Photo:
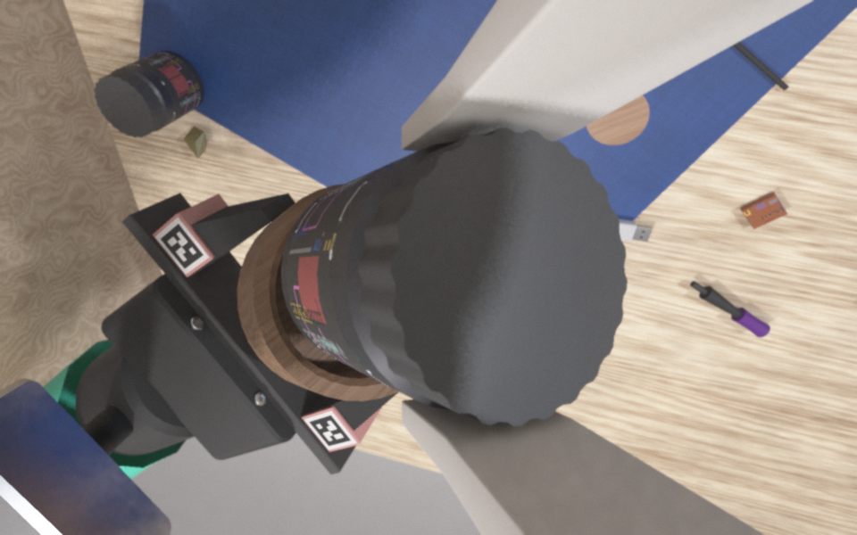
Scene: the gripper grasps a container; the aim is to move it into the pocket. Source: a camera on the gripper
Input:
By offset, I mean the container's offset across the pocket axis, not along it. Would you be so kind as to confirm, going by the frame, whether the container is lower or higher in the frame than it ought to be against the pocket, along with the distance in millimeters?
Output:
Higher, 4 mm
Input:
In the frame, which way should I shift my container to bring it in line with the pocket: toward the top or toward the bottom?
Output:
bottom
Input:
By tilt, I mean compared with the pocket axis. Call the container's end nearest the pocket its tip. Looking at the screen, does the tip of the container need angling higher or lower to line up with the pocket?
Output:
Lower
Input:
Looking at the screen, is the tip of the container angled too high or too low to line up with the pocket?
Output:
Too high
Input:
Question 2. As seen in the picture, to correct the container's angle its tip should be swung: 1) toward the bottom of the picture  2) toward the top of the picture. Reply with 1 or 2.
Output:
1
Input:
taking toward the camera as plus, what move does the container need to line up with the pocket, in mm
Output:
-2 mm
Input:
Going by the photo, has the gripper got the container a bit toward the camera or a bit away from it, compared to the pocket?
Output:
A bit toward the camera, 2 mm.
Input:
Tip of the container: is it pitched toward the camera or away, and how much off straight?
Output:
Away, 3°
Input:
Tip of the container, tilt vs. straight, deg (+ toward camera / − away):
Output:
-3°
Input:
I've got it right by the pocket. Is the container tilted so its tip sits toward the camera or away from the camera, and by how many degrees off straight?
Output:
Tip away from the camera, 3°
